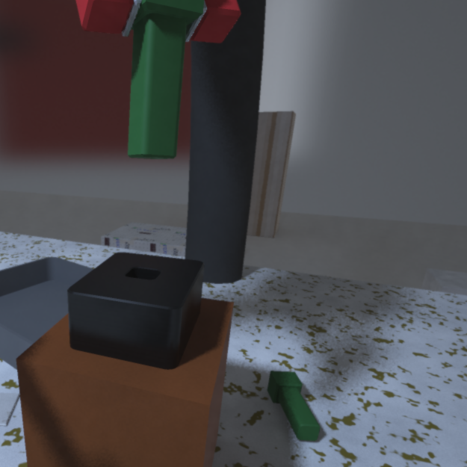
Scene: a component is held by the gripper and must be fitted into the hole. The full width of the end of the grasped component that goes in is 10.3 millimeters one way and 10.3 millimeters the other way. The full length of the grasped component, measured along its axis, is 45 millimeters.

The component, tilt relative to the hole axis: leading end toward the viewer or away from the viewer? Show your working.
If it were straight, the component would be seen about 87° from end-on
It's seen about 93° from end-on
Its rear end leans 93 - 87 = 6° away from the viewer, so its leading end points toward the viewer
Answer: toward
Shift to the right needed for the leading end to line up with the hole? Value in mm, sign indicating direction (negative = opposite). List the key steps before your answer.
Leading end at (151, 158), hole at (143, 272)
Gap along the axis ≈ 43.5 mm
Pushed straight in, it lands at (146, 309)
Its miss has a component of 4.3 px to the right
Scale that way ≈ 2.95 px/mm
Offset = 4.3 / 2.95 = 1.5 mm
Answer: -1.5
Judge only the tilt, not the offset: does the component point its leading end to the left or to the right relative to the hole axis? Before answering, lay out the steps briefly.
Leading end at (151, 158)
30 mm back along its center line: (159, 26)
If it were straight, that would be at (155, 22)
The difference has a component of 3.8 px to the right
At about 4.27 px/mm, that's 3.8 / 4.27 = 0.9 mm
Its rear end leans asin(0.9 / 30) = 2° that way, so its leading end points to the left
Answer: left
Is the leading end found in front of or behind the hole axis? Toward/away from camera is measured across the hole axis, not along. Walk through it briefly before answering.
Leading end at (151, 158), hole at (143, 272)
Gap along the axis ≈ 43.5 mm
Pushed straight in, it lands at (146, 309)
Its miss has a component of 36.0 px toward the viewer
Scale that way ≈ 1.11 px/mm
Offset = 36.0 / 1.11 = 32.4 mm
Answer: in front
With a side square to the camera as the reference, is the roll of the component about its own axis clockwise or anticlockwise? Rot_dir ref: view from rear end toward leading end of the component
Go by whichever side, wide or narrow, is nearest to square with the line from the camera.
anticlockwise
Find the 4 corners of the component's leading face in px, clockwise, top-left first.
(128, 157), (143, 156), (175, 158), (158, 159)
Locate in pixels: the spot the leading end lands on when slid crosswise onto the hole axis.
(146, 152)
